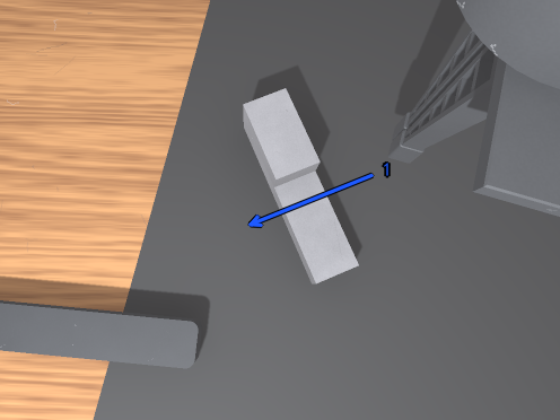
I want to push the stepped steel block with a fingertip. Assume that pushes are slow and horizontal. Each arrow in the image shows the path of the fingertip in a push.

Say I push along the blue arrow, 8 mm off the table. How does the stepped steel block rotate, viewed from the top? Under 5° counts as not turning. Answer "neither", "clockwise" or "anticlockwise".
clockwise
